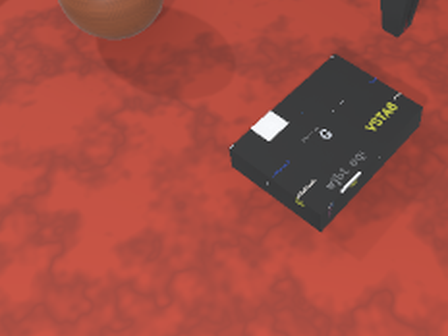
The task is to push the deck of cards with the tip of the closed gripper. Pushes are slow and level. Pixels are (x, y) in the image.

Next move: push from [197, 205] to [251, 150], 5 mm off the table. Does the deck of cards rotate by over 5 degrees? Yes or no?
Yes
